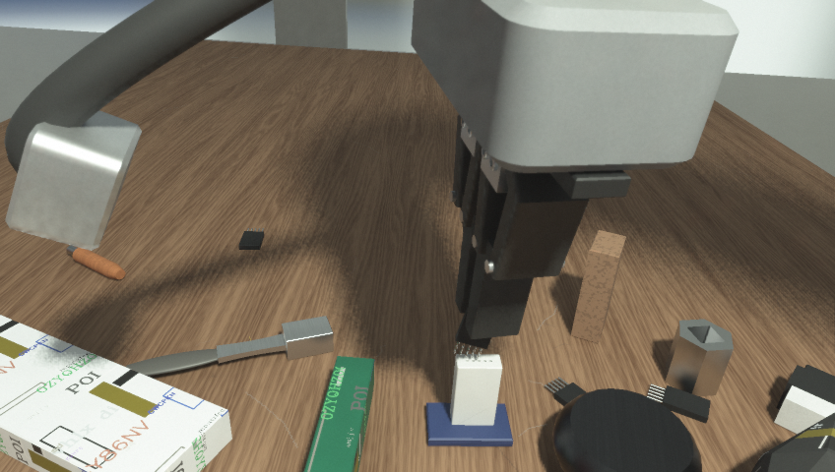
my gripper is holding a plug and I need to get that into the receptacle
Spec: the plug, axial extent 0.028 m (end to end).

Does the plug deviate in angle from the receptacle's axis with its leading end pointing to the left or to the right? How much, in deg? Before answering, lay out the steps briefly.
Leading end at (465, 355)
10 mm back along its center line: (472, 338)
If it were straight, that would be at (467, 336)
The difference has a component of 5.3 px to the right
At about 2.4 px/mm, that's 5.3 / 2.4 = 2.2 mm
Its top leans asin(2.2 / 10) = 13° that way, so its leading end points to the left
Final answer: 13° left
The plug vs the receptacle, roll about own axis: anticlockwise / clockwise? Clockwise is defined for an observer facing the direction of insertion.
Clockwise
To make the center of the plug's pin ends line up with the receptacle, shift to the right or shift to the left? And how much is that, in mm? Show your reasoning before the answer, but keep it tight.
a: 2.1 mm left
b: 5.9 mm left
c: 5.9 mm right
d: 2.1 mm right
Leading end at (465, 355), receptacle at (478, 360)
Gap along the axis ≈ 2.5 mm
Pushed straight in, it lands at (465, 360)
Its miss has a component of 13.8 px to the left
Scale that way ≈ 2.34 px/mm
Offset = 13.8 / 2.34 = 5.9 mm
Final answer: c
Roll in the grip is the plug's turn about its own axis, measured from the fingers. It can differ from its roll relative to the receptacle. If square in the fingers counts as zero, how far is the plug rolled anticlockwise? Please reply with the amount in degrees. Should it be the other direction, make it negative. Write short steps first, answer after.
Across its leading end, its midline runs from (453, 352) to (477, 358)
Square in the fingers, that would run from (453, 355) to (477, 356)
So it's rolled about 17° clockwise
Final answer: -17
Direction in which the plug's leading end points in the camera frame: [-0.27, 0.83, 0.49]
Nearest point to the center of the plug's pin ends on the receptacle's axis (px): (479, 355)
